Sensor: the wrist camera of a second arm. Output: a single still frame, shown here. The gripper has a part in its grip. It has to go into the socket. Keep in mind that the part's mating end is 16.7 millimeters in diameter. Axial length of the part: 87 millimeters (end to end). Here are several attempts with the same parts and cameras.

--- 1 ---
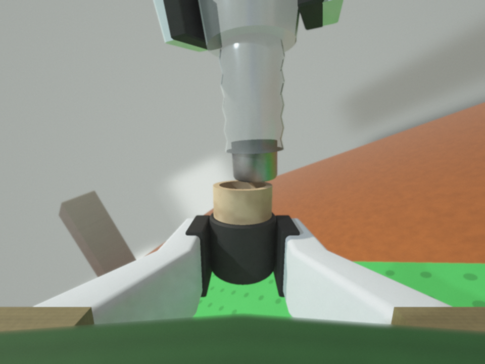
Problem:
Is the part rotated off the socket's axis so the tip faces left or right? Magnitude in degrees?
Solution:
3 deg right
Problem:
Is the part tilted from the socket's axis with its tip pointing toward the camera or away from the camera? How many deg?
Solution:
7 deg away
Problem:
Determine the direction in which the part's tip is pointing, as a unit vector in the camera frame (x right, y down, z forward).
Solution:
[0.05, 0.96, 0.28]

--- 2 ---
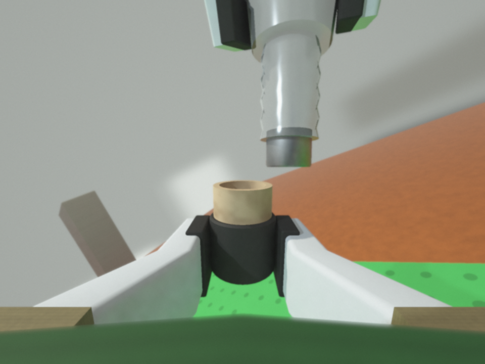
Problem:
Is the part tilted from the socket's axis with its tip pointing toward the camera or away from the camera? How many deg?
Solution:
5 deg toward
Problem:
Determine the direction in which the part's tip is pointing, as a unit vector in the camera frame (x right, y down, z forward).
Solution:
[0.00, 1.00, 0.07]

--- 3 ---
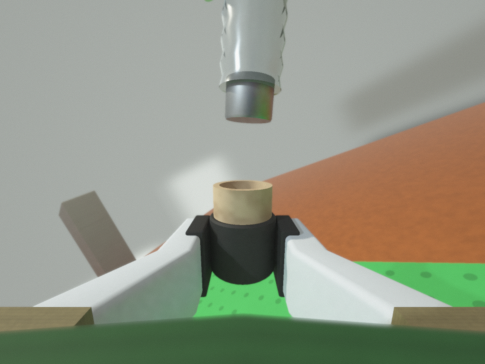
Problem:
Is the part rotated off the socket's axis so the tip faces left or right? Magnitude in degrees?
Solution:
3 deg left
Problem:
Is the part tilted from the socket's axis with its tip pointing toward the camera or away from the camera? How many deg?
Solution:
1 deg away
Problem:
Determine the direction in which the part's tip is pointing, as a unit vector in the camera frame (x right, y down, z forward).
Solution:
[-0.06, 0.98, 0.17]
